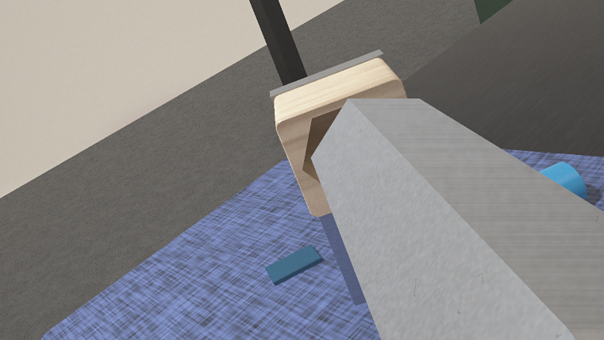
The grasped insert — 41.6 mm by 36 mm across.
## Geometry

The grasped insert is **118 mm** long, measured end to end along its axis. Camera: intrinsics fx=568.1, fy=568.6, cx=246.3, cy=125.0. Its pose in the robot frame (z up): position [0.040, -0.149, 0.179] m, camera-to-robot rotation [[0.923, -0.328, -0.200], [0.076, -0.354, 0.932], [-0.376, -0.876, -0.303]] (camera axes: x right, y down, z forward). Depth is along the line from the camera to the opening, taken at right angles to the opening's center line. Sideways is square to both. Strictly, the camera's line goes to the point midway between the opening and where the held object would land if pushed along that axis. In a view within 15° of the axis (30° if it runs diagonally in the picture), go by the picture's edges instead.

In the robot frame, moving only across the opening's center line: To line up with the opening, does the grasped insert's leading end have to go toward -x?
Yes
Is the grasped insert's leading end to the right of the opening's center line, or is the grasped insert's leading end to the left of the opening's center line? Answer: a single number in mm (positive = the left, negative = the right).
-6.7
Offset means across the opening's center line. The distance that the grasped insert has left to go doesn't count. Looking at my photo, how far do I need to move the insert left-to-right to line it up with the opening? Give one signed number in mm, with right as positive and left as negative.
-6.7 mm
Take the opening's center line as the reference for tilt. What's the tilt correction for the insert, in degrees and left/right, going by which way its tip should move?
4° right
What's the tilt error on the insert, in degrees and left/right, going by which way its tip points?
4° left
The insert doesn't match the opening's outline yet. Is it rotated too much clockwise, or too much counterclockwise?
It's rotated too much clockwise.
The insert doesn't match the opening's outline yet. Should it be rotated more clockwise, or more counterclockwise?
It should be rotated more counterclockwise.
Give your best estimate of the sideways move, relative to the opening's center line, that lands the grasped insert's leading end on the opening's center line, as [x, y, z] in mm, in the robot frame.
[-5.8, -0.3, -13.1]
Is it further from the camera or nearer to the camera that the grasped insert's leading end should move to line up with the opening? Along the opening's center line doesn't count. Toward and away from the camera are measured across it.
Further
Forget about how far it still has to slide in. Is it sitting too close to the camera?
Yes
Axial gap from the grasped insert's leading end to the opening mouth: 39.5 mm
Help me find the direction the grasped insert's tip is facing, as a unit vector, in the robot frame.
[-0.12, 0.99, -0.10]
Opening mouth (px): (354, 151)
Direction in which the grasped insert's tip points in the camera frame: [0.00, -0.23, 0.97]
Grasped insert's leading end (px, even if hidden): (379, 156)
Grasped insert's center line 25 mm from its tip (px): (401, 184)
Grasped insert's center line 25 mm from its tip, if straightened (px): (398, 194)
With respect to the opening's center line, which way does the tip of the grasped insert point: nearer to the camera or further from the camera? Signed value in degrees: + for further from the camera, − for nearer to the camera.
5
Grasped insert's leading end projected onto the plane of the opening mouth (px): (358, 115)
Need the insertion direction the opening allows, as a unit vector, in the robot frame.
[-0.05, 1.00, 0.00]
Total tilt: 7°
